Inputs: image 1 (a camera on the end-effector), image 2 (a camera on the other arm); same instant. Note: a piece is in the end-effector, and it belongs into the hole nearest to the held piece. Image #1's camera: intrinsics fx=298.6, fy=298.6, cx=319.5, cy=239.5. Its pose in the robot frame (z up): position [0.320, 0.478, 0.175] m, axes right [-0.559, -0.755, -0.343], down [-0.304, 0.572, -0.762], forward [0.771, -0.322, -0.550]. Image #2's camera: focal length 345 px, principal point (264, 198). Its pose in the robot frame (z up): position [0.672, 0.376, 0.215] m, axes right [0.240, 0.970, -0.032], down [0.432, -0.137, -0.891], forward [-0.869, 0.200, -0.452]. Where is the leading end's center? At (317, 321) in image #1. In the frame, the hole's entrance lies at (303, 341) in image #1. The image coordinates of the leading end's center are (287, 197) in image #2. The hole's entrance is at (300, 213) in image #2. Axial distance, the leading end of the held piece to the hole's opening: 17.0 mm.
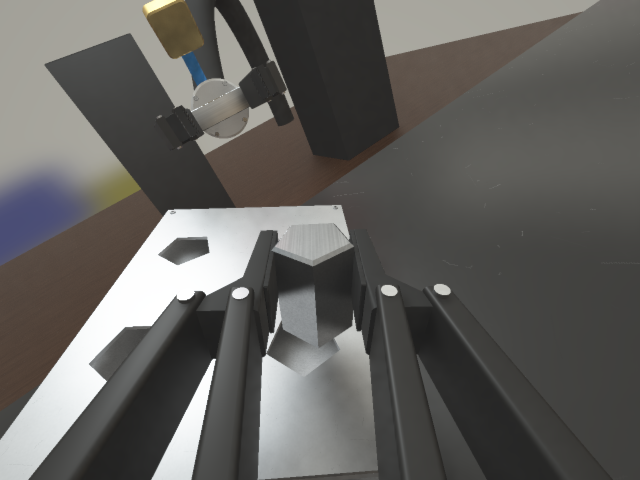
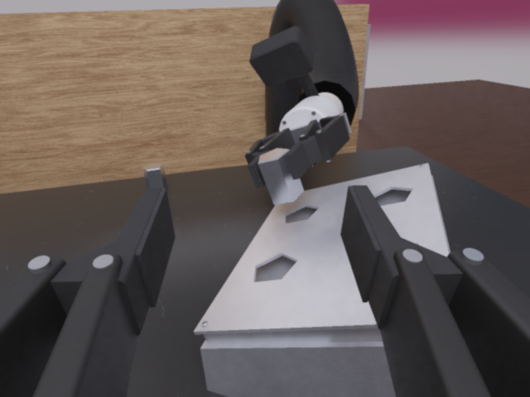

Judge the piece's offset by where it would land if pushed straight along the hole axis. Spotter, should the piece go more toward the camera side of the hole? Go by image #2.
Yes
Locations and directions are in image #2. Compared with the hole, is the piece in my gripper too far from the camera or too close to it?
It's too far from the camera.
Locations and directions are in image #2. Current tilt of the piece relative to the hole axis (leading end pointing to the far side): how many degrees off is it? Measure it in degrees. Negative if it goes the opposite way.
4
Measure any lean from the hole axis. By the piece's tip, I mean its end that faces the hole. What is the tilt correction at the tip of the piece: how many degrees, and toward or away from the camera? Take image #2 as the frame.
4° toward the camera
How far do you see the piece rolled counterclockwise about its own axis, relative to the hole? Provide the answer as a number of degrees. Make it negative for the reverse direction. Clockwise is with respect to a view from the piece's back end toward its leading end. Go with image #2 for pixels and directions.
-2
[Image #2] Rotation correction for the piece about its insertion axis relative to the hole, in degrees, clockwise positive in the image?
-2
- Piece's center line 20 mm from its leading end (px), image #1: (315, 285)
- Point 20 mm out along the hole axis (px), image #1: (301, 312)
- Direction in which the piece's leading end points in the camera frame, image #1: [0.04, 0.86, 0.52]
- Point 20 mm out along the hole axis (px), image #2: (292, 193)
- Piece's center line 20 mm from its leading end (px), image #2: (280, 177)
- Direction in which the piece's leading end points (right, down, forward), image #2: [0.34, 0.86, 0.39]
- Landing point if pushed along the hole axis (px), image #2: (294, 213)
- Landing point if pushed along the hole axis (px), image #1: (317, 345)
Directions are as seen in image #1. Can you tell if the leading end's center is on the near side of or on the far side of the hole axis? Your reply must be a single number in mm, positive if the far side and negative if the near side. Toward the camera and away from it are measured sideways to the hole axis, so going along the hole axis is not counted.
-2.5
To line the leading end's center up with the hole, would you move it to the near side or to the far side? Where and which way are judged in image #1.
Far side
